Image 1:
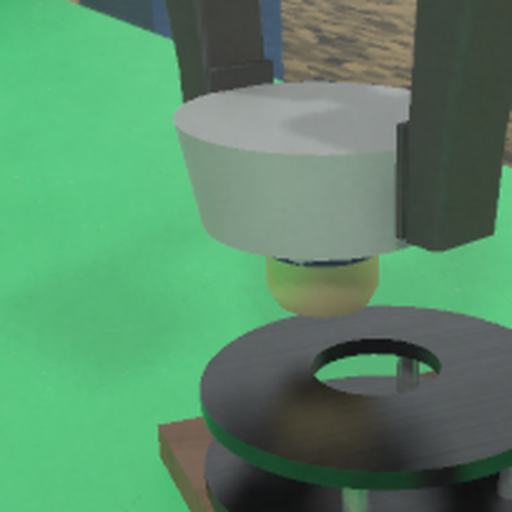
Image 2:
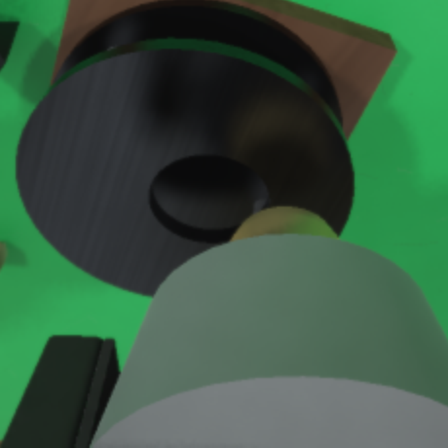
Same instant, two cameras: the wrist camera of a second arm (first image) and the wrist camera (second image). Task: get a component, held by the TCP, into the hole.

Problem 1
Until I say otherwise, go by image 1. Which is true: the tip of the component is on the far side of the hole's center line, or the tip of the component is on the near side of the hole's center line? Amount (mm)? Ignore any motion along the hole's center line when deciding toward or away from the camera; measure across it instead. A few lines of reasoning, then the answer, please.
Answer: Image 1: tip at [323, 298], hole at [376, 365]
Image 2: tip at [284, 241], hole at [208, 201]
Let g be the gap along the axis, d the offset away from image 1's camera, and s the offset to the right in image 1
s ≈ -11.0 mm
In image 1 it looks 14.2 mm out along the axis: 0.9 g + 0.44 d + 0.01 s = 14.2
In image 2 it looks 16.2 mm across the axis (right is positive): 0.82 d - 0.57 s = 16.2
Solving: g = 10.0 mm, d = 12.1 mm
Answer: Far side, 12.1 mm
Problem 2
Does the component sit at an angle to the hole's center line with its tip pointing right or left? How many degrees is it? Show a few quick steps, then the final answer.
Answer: Tip at [323, 298]
30 mm back along its center line: [321, 161]
If it were straight, that would be at [321, 161]
The difference has a component of 0.0 px right
At about 4.98 px/mm, that's 0.0 / 4.98 = 0.0 mm
Its rear end leans asin(0.0 / 30) = 0° that way
Answer: 0°
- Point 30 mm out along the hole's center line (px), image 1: [377, 228]
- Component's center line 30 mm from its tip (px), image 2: [292, 417]
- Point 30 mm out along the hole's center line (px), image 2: [191, 344]
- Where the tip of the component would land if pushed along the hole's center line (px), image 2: [282, 201]
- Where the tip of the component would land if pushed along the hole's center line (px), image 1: [324, 341]
